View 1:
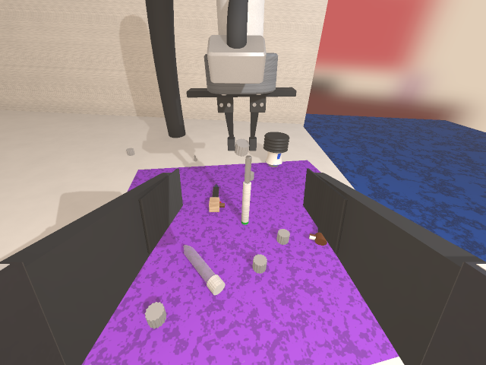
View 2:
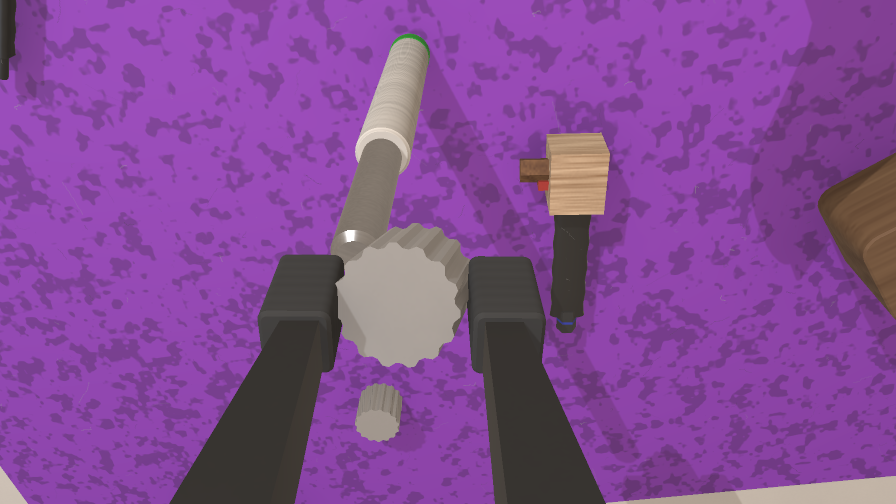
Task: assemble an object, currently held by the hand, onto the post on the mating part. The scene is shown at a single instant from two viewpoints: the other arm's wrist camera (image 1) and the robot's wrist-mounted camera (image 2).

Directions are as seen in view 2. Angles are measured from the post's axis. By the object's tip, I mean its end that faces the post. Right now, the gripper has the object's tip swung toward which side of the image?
Right
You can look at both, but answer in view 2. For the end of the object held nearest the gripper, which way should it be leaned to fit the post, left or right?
right
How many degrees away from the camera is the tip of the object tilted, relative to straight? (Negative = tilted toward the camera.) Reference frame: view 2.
17°
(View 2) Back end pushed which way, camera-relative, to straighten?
Away from the camera.
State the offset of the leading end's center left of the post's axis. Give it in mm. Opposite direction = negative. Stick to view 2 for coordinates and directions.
-10.1
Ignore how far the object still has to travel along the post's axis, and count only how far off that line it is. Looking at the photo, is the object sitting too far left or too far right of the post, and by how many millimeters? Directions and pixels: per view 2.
Too far right, 10.1 mm
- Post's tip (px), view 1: (248, 156)
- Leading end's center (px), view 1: (240, 151)
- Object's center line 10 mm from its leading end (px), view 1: (242, 145)
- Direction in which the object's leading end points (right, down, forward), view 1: [-0.17, 0.63, 0.76]
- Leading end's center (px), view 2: (417, 278)
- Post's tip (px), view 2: (354, 256)
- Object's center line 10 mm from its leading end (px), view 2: (403, 296)
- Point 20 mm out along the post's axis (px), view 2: (333, 336)
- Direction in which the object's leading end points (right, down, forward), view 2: [0.16, -0.21, 0.96]
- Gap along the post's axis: 5.4 mm
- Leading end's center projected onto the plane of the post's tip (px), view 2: (420, 259)
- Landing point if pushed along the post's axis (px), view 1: (240, 155)
